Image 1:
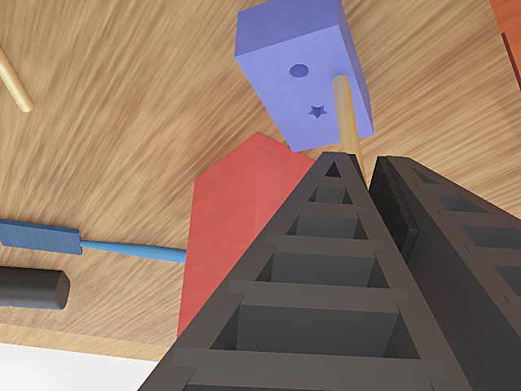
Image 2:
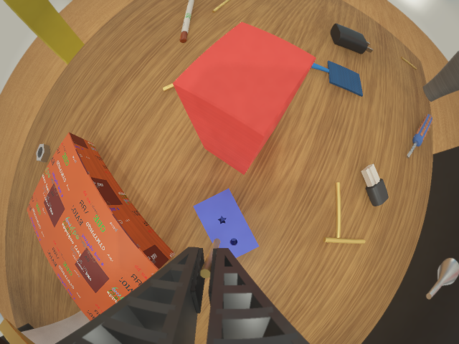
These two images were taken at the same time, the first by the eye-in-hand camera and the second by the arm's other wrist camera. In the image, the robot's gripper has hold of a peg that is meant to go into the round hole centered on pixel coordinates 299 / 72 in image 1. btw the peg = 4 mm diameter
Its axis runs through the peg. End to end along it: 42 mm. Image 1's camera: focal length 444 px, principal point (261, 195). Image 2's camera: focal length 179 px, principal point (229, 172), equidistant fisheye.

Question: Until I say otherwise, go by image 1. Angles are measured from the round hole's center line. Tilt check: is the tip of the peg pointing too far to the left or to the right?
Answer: left
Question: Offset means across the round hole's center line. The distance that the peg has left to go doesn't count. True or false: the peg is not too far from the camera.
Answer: False
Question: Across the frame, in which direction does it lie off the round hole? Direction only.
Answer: right
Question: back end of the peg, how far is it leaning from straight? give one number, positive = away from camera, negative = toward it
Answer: -3°
